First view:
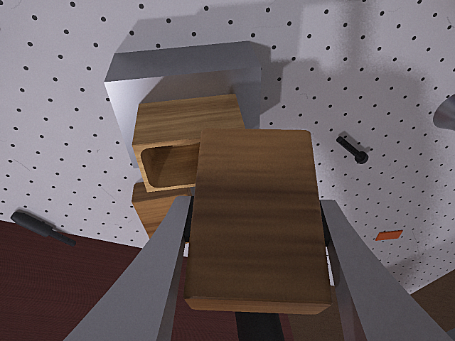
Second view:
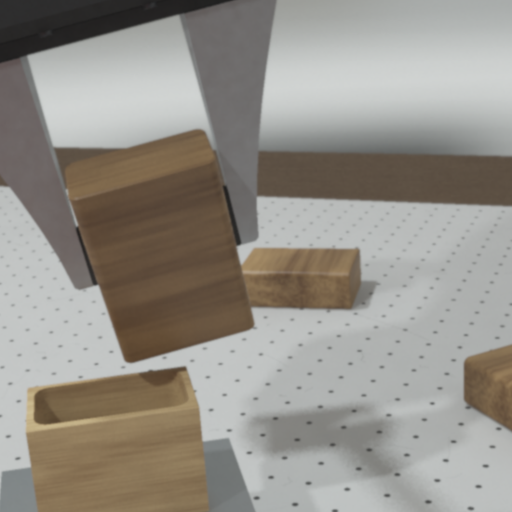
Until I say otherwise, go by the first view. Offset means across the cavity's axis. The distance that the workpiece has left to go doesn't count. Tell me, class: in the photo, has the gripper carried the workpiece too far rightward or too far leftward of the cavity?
It has carried it too far rightward.

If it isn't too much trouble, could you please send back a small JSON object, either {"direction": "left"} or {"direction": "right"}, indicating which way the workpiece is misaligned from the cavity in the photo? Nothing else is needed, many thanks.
{"direction": "right"}

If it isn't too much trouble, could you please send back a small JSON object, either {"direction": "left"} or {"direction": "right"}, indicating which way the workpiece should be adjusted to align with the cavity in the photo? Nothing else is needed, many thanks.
{"direction": "left"}

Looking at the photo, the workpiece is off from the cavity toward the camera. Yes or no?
Yes

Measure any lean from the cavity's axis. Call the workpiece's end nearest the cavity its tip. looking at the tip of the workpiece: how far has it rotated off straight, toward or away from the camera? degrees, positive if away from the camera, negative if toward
-14°

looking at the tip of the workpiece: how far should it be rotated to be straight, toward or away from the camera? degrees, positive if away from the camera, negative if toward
+14°

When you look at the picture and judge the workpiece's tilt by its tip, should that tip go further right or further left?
The tip should go further left.

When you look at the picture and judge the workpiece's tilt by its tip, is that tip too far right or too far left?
The tip is too far right.

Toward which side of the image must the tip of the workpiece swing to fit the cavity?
Left
